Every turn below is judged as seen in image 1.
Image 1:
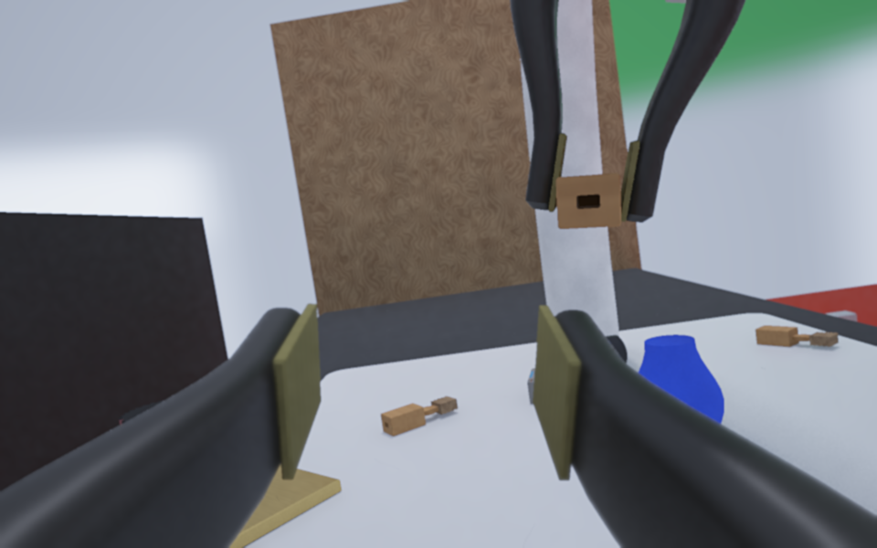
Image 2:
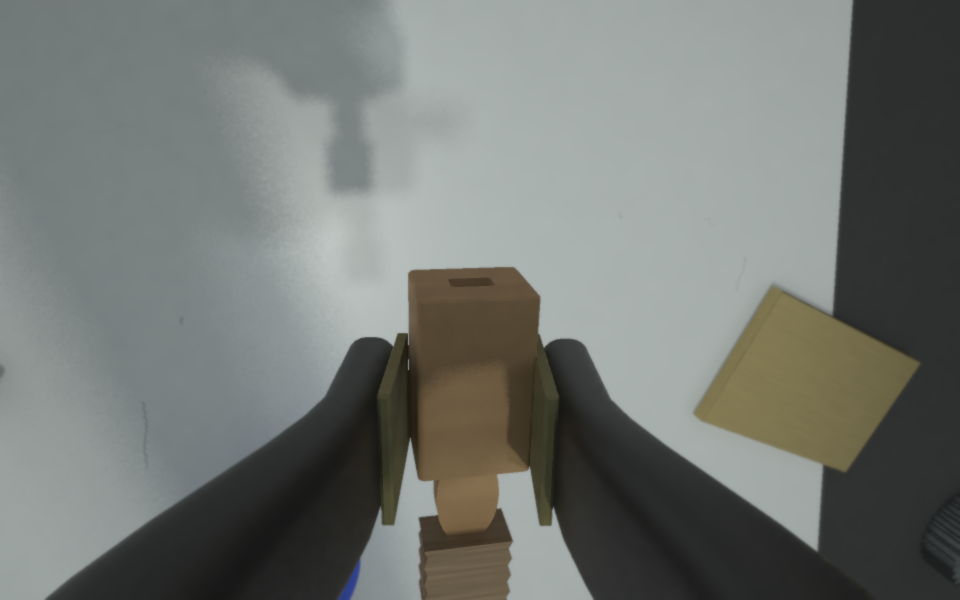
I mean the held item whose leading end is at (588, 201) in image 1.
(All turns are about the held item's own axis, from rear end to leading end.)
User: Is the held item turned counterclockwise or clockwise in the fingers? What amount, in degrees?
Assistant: 10.9° counterclockwise
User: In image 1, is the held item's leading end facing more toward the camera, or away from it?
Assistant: toward
